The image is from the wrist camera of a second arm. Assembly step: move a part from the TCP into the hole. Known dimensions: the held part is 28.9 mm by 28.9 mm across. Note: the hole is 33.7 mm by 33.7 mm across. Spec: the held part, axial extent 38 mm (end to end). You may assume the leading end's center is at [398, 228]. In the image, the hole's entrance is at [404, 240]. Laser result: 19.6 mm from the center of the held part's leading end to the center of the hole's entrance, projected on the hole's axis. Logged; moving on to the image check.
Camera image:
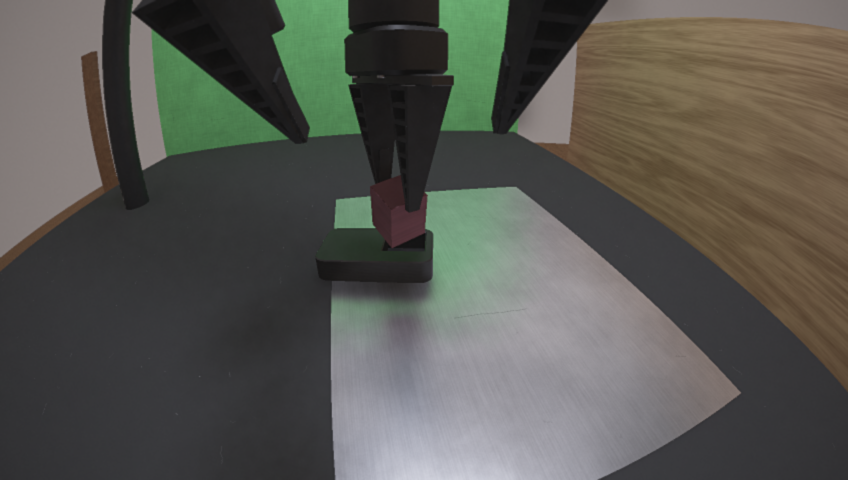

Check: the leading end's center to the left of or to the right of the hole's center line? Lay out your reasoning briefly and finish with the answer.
Leading end at [398, 228], hole at [404, 240]
Gap along the axis ≈ 19.6 mm
Pushed straight in, it lands at [399, 251]
Its miss has a component of 6.0 px to the left
Scale that way ≈ 1.24 px/mm
Offset = 6.0 / 1.24 = 4.8 mm
=> Left

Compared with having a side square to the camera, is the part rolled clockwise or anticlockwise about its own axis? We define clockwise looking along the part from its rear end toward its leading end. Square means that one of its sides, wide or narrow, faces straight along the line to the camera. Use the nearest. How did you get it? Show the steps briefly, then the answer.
Across its leading end, its midline runs from [382, 236] to [413, 222]
Square to the camera, that would run from [379, 228] to [416, 228]
So it's rolled about 32° anticlockwise
=> Anticlockwise

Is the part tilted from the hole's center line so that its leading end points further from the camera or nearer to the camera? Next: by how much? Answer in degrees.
Further, 20°

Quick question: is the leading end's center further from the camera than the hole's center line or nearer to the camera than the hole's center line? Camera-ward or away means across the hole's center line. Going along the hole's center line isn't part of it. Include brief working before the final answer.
Leading end at [398, 228], hole at [404, 240]
Gap along the axis ≈ 19.6 mm
Pushed straight in, it lands at [399, 251]
Its miss has a component of 10.6 px nearer to the camera
Scale that way ≈ 0.59 px/mm
Offset = 10.6 / 0.59 = 18.0 mm
=> Nearer
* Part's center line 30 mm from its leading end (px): [398, 198]
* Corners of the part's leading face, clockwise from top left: [373, 224], [404, 211], [424, 233], [392, 247]
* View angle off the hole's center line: 62°
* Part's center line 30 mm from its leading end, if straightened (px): [397, 191]
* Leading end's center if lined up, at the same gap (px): [404, 218]
